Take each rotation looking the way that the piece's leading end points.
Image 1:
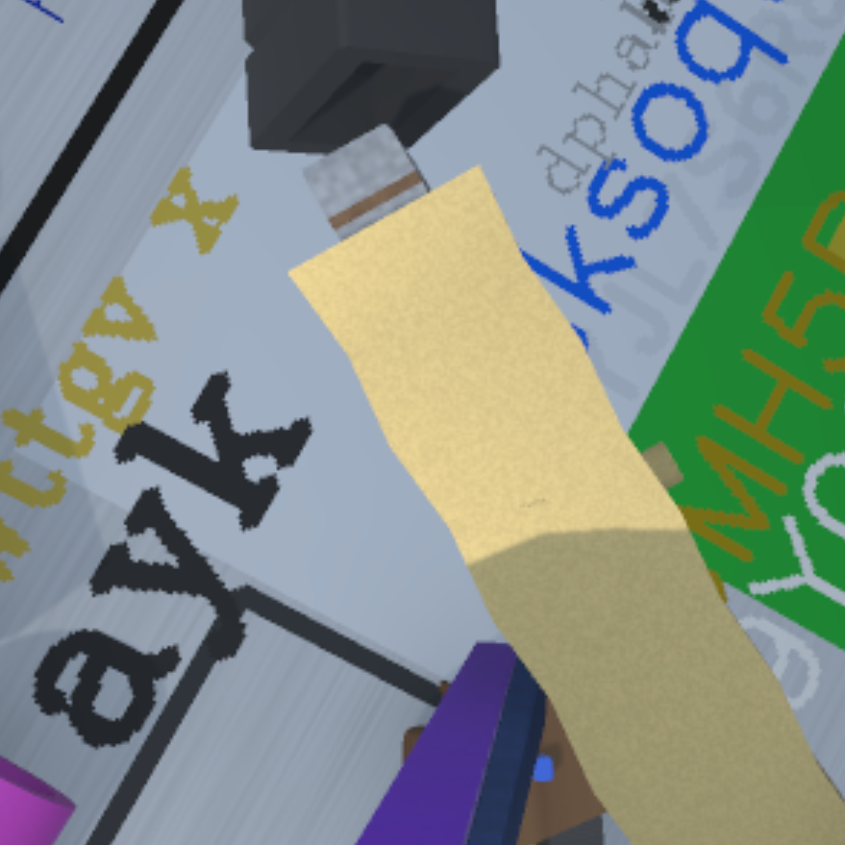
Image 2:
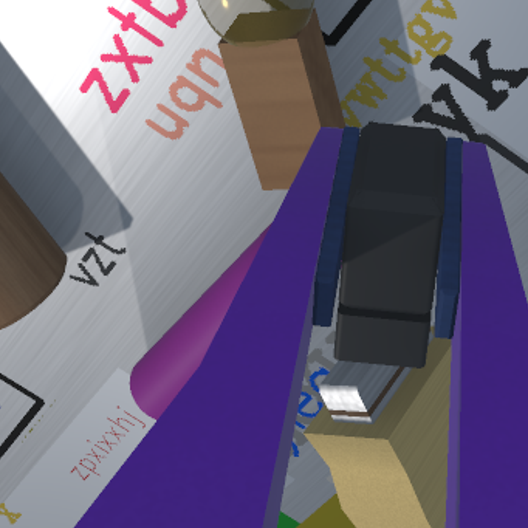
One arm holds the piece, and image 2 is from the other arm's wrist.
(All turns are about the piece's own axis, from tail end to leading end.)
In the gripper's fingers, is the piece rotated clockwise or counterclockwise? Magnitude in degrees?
clockwise, 5°
